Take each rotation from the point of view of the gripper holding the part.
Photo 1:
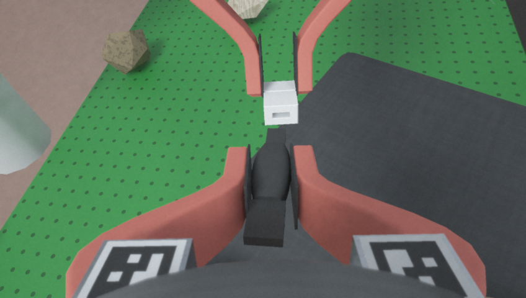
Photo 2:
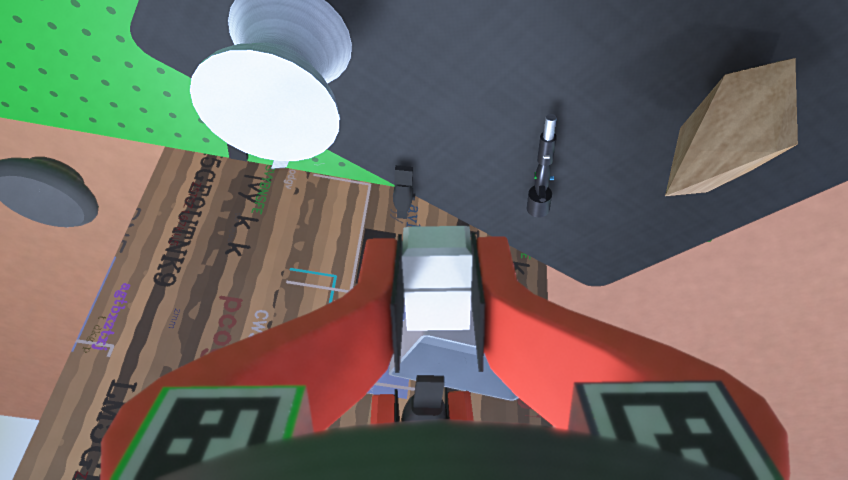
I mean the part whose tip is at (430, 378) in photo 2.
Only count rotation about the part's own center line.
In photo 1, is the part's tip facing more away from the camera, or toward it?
Away

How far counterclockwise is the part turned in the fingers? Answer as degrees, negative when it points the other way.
0.2
